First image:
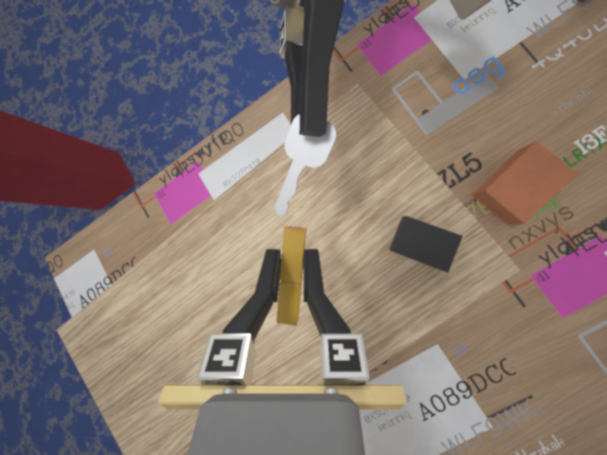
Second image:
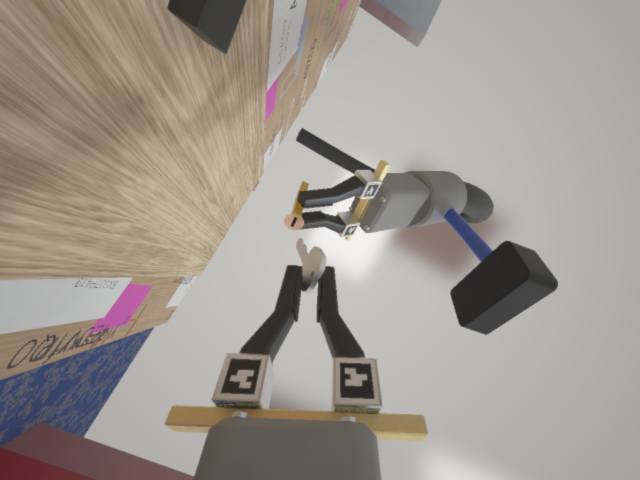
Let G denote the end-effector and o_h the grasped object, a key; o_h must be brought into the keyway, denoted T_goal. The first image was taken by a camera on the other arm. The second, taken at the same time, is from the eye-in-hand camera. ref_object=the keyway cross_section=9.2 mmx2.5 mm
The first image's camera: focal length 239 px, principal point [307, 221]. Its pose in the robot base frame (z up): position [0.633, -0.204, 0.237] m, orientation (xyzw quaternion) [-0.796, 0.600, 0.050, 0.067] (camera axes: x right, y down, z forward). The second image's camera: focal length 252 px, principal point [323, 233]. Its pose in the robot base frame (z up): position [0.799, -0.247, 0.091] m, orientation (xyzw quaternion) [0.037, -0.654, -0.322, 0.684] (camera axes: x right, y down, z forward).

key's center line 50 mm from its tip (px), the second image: [314, 274]
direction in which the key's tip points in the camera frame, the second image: [-0.26, -0.35, 0.90]
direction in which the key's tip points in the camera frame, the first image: [-0.39, 0.87, 0.29]
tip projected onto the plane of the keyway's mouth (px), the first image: [278, 227]
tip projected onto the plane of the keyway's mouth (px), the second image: [300, 234]
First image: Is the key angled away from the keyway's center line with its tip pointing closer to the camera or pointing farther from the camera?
farther
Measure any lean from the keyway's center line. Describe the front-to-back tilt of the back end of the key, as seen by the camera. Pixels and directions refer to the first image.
Leaning toward the camera
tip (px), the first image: [279, 214]
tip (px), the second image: [298, 240]
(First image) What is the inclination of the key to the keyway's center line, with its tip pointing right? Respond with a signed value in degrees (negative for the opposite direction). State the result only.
-17
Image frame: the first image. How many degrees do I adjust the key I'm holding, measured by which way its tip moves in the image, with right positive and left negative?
17°
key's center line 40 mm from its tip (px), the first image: [307, 147]
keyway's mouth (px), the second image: [293, 222]
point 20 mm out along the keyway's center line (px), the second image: [289, 238]
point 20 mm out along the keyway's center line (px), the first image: [298, 194]
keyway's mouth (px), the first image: [295, 227]
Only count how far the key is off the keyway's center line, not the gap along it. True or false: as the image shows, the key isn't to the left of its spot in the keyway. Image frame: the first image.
False
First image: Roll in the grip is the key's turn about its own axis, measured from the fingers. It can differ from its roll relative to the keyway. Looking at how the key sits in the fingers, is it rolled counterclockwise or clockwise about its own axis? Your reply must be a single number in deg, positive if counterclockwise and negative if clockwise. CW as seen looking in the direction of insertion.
-28
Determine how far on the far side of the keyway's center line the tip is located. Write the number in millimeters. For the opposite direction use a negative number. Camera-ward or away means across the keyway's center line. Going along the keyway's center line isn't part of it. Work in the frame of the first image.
-6.6
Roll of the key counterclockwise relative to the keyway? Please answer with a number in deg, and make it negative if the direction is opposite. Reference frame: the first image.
-5
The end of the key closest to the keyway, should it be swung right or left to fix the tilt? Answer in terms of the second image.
It should be swung right.
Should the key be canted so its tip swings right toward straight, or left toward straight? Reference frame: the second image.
Right
